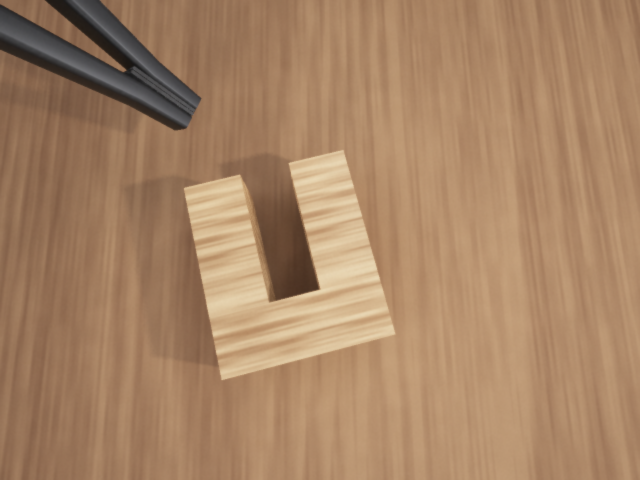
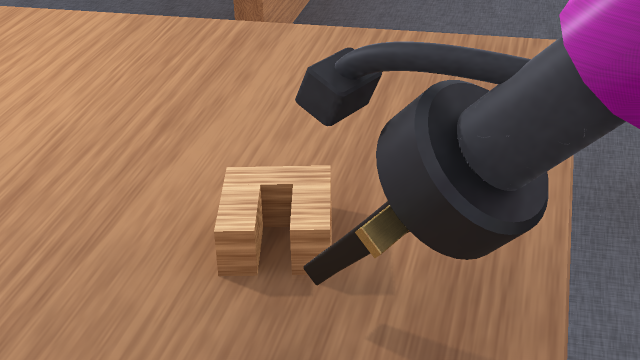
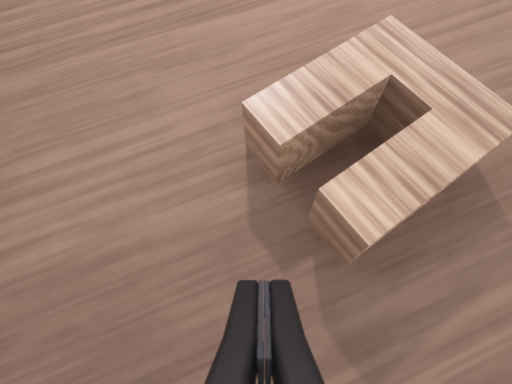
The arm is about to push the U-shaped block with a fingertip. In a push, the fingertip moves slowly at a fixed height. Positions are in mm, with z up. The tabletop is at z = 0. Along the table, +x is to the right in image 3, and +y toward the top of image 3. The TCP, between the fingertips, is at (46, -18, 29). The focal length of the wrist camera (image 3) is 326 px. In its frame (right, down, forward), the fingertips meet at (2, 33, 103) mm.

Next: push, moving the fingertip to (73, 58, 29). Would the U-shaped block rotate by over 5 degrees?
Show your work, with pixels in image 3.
The push goes from (263, 298) to (328, 104).
In image 3, it goes mostly up.
The center of mass is at (374, 131). Projected to the push's height, it's at (384, 113).
The push's line passes left of the center of mass.
Pushing up, left of the center of mass, turns it clockwise.
Answer: Yes.

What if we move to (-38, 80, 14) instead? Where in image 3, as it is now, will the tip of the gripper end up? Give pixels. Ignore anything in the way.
(88, 90)

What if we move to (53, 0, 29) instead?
(284, 243)

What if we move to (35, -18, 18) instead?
(231, 302)

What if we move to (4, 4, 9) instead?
(158, 247)

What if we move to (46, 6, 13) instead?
(263, 239)

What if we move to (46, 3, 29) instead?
(263, 236)
